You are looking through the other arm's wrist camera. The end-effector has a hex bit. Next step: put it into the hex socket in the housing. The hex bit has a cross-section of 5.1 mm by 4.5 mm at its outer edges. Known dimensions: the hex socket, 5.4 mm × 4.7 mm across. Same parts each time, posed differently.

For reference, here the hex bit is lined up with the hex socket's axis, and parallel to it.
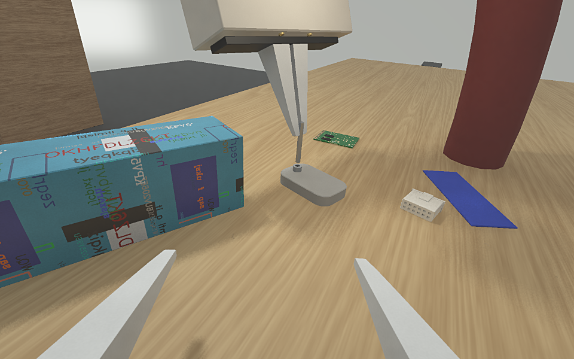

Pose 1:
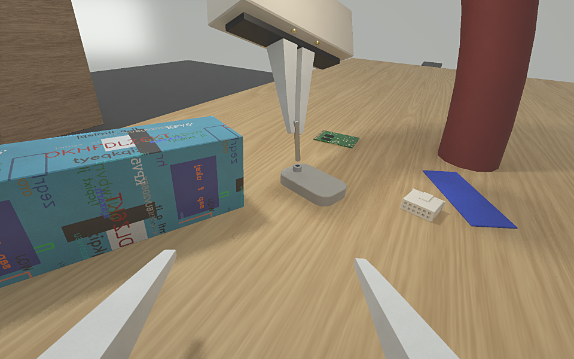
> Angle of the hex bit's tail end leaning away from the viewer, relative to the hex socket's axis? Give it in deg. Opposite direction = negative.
-2.8
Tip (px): (298, 160)
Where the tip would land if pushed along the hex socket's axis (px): (297, 165)

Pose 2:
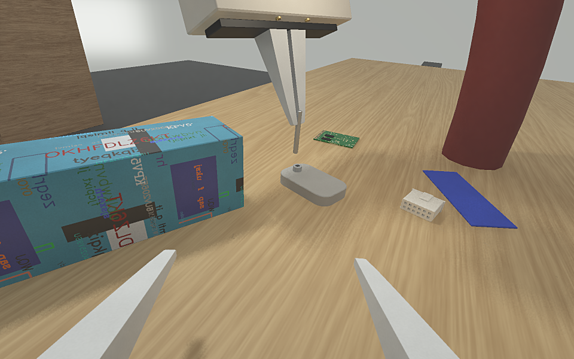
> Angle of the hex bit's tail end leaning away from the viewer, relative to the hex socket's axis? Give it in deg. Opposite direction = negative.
1.3
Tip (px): (295, 152)
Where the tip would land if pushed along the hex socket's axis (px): (294, 166)

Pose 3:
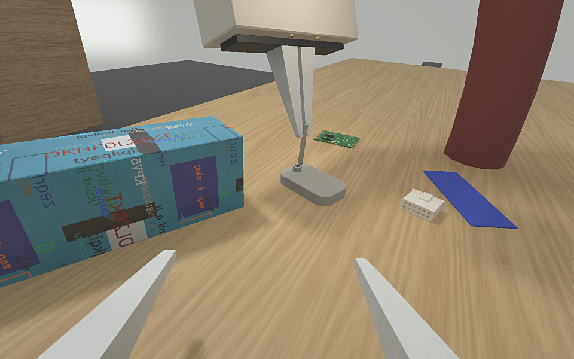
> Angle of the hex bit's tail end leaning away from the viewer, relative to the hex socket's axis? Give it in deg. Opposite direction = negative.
2.0
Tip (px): (300, 163)
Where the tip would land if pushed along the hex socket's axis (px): (299, 165)

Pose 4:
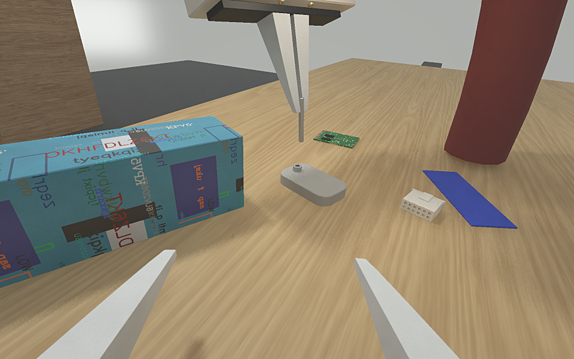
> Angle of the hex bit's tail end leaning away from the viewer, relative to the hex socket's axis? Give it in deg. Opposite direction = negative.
1.3
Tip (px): (301, 141)
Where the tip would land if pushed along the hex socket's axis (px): (298, 166)
